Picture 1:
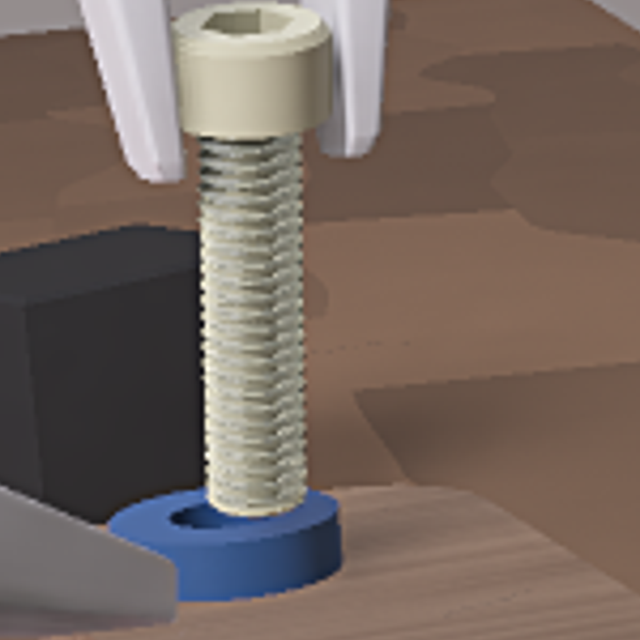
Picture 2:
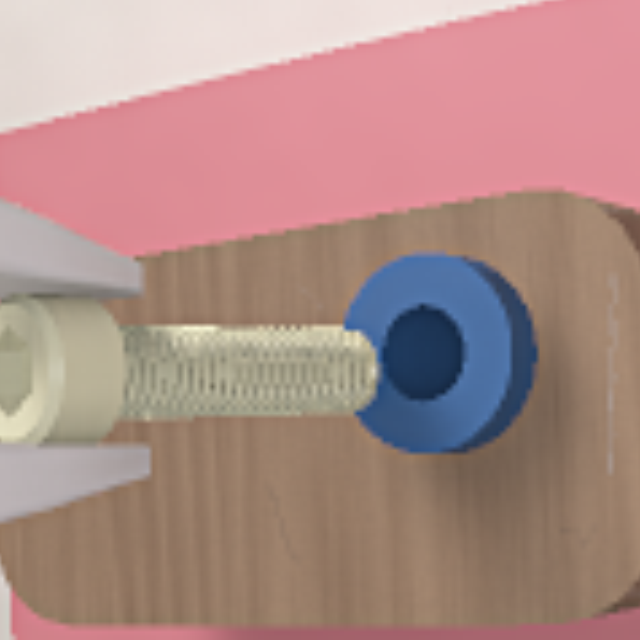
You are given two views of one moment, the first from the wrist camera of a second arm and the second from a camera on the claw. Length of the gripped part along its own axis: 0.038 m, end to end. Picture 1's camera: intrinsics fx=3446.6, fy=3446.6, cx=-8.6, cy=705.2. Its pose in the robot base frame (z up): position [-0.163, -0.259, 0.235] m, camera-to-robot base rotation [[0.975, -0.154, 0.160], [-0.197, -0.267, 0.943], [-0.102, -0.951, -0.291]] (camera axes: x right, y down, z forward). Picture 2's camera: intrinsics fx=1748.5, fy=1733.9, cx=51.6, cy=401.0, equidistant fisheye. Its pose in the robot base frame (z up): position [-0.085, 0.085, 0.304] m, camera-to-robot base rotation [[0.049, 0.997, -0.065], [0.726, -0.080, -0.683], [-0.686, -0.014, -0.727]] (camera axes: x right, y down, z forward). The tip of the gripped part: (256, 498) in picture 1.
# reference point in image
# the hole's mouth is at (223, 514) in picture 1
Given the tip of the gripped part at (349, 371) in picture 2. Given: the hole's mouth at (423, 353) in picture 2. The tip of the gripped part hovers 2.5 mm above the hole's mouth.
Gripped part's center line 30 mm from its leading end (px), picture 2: (90, 371)
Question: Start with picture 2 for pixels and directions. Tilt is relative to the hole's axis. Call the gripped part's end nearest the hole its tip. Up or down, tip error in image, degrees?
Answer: Up 2.2°
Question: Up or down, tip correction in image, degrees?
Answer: Down 2.2°
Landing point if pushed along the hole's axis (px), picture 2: (364, 372)
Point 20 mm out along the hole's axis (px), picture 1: (202, 267)
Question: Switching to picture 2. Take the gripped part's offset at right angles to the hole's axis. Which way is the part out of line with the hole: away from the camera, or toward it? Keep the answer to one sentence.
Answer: It is out of line away from the camera.
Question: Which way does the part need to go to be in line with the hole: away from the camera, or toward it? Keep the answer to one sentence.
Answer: It needs to go toward the camera.
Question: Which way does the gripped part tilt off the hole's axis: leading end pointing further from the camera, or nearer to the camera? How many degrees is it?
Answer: Nearer, 10.2 degrees
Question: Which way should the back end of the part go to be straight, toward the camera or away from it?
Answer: Toward the camera, by 10.2°.
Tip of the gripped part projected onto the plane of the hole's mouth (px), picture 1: (259, 529)
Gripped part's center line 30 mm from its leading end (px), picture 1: (249, 129)
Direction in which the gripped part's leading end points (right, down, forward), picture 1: [0.05, 0.89, 0.45]
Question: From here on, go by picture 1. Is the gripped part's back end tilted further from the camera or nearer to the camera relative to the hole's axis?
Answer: Nearer
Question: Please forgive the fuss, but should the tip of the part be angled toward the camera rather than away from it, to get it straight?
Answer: Yes
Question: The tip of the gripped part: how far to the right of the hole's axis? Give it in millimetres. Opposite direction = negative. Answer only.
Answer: +2.7
